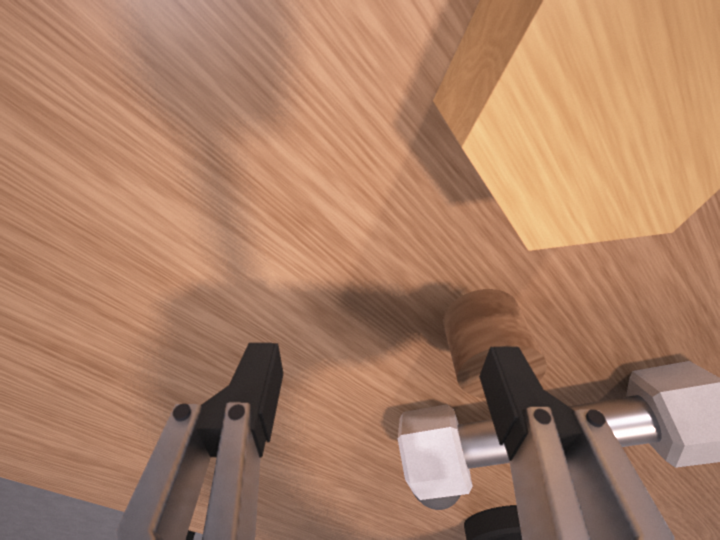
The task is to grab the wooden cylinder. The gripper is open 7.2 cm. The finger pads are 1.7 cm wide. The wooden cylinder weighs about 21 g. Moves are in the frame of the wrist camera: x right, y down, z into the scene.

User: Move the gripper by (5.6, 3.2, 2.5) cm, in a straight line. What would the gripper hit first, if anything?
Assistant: Nothing

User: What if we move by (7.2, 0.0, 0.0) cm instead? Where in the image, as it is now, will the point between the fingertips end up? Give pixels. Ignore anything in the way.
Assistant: (585, 360)

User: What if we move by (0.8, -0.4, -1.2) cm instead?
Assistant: (409, 357)

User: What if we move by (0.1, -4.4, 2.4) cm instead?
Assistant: (382, 241)

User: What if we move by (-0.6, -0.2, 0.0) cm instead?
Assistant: (365, 354)

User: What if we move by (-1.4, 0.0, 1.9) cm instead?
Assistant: (346, 348)

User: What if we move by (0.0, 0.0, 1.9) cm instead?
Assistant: (380, 348)
